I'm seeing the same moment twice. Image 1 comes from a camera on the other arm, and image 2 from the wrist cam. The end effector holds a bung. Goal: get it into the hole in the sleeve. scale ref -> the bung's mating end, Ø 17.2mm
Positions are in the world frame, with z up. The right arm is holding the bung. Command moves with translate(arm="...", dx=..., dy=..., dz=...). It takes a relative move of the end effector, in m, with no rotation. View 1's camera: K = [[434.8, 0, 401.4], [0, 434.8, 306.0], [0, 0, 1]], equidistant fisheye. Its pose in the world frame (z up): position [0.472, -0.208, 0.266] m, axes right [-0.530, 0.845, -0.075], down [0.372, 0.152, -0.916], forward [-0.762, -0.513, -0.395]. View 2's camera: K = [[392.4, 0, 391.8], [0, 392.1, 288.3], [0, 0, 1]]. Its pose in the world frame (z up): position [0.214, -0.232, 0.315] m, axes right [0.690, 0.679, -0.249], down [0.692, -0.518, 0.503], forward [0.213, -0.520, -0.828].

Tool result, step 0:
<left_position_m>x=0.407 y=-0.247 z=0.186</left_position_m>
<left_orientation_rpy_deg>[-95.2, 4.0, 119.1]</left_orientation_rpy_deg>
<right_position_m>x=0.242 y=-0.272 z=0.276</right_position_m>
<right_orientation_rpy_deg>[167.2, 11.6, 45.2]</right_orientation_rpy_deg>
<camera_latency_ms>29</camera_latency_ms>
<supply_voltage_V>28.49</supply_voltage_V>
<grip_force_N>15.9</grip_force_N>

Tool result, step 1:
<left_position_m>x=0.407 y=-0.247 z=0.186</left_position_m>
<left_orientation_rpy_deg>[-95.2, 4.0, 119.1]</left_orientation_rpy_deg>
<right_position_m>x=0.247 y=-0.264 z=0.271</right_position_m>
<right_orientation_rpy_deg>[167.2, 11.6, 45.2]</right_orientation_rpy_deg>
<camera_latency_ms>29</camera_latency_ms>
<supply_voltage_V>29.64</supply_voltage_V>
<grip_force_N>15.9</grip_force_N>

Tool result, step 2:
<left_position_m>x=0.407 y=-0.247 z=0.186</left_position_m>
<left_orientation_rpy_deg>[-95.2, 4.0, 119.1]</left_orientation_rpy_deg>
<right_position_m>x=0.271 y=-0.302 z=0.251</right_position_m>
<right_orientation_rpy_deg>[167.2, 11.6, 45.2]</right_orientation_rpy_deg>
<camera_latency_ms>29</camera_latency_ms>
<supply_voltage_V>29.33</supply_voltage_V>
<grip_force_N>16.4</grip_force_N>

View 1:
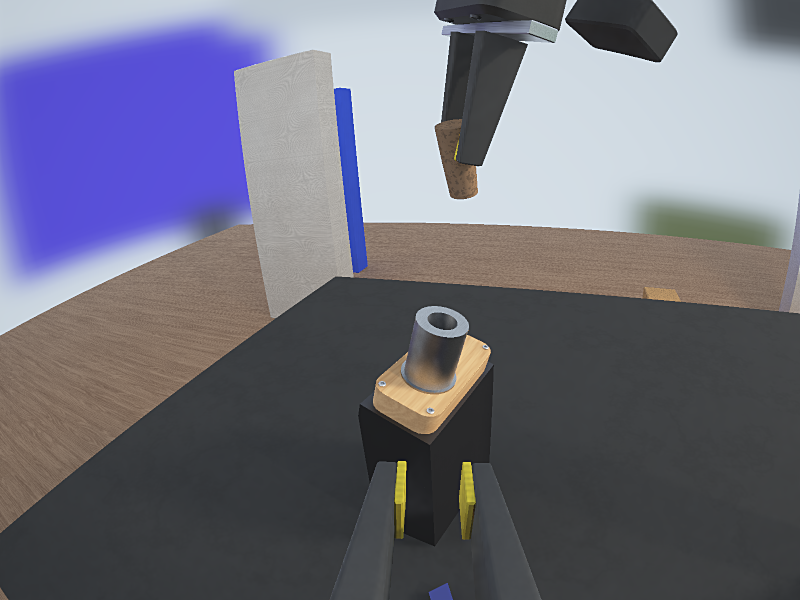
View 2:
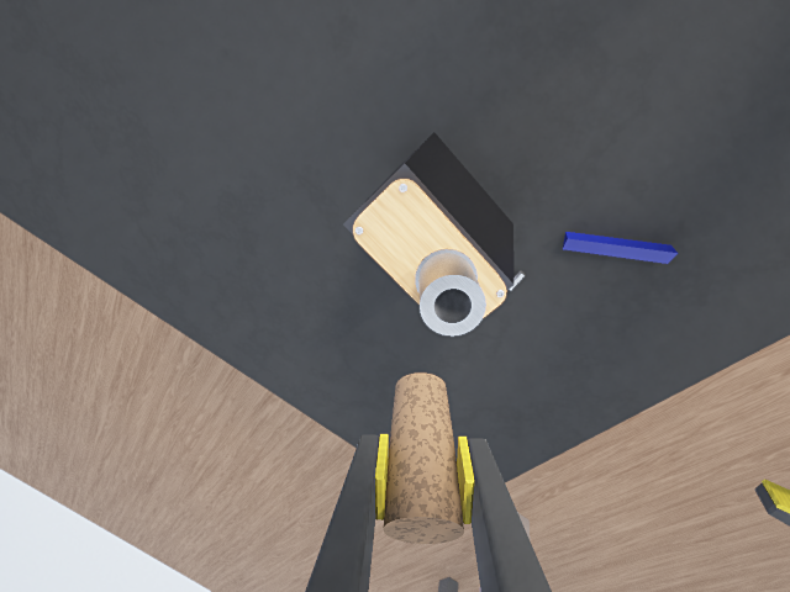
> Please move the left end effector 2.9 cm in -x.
translate(arm="left", dx=-0.029, dy=0.000, dz=0.000)

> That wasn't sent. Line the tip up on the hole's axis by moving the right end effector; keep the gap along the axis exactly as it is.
translate(arm="right", dx=0.013, dy=0.010, dz=-0.003)
